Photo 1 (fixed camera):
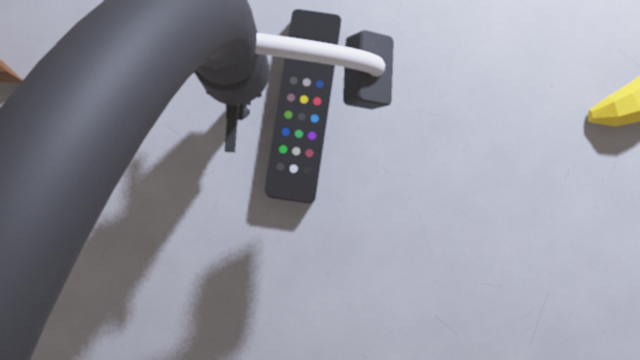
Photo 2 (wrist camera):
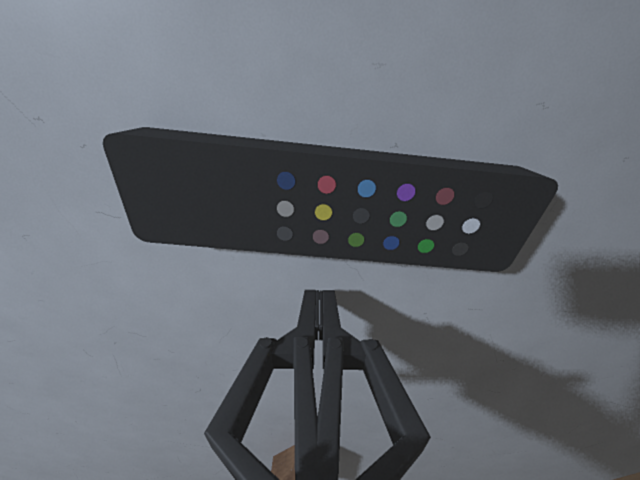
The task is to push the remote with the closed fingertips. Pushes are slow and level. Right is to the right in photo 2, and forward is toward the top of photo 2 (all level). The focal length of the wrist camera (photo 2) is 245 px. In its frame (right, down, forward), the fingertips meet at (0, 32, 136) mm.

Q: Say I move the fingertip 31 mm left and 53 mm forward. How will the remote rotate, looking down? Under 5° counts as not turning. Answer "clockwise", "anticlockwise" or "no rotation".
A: clockwise
